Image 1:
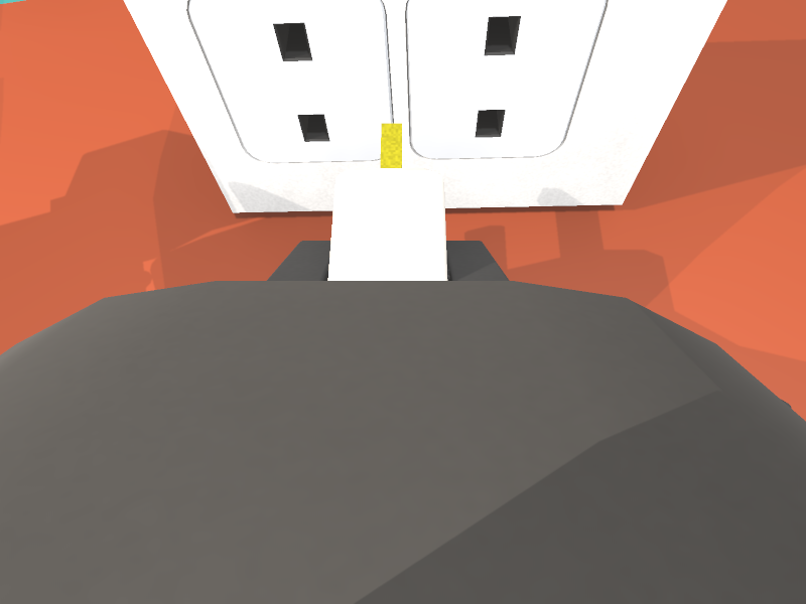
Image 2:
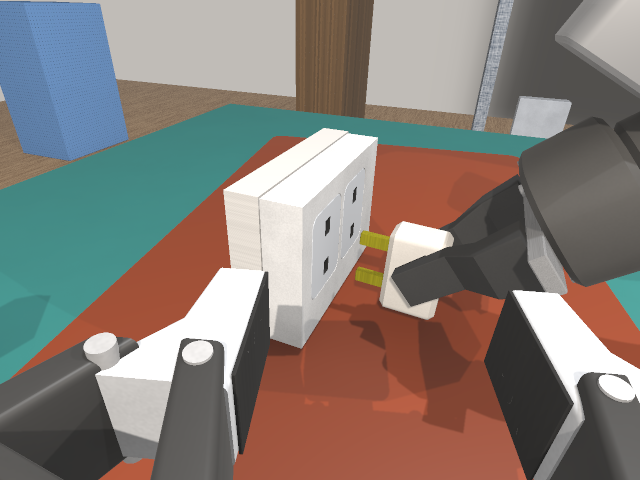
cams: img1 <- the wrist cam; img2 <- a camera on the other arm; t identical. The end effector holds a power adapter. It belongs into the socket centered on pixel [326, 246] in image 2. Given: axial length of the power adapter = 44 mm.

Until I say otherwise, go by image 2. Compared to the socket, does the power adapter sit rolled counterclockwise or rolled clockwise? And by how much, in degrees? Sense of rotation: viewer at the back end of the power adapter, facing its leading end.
clockwise, 2 deg
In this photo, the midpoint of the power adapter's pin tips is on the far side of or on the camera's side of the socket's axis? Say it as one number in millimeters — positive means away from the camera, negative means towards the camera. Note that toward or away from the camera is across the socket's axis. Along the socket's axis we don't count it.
21.8
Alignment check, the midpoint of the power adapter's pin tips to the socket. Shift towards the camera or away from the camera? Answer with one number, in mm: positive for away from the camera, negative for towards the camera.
-21.8
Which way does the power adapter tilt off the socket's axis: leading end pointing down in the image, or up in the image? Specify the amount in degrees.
up, 1 deg
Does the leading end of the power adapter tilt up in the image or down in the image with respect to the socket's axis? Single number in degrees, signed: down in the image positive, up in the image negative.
-1
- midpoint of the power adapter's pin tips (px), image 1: (393, 168)
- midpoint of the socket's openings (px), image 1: (304, 89)
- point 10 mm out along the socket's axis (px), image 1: (300, 124)
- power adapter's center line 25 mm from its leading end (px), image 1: (391, 268)
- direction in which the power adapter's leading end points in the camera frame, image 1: [0.00, -0.90, 0.44]
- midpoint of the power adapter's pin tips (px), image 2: (358, 255)
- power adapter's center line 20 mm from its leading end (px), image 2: (395, 265)
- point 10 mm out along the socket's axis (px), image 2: (346, 251)
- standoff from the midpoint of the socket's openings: 11.1 mm
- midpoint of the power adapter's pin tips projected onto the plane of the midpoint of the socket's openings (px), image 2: (338, 250)
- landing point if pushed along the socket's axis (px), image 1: (393, 131)
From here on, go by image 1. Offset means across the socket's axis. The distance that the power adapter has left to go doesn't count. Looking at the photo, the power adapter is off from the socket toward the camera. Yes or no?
No
